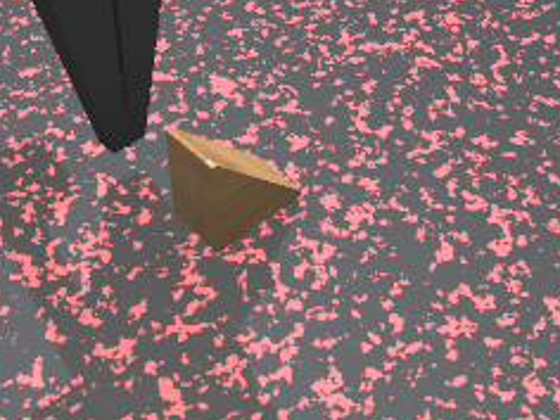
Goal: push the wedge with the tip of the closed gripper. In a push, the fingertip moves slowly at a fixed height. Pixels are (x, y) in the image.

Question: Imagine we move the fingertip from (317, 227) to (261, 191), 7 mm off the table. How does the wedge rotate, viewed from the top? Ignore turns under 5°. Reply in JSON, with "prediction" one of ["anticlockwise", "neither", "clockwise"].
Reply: {"prediction": "anticlockwise"}
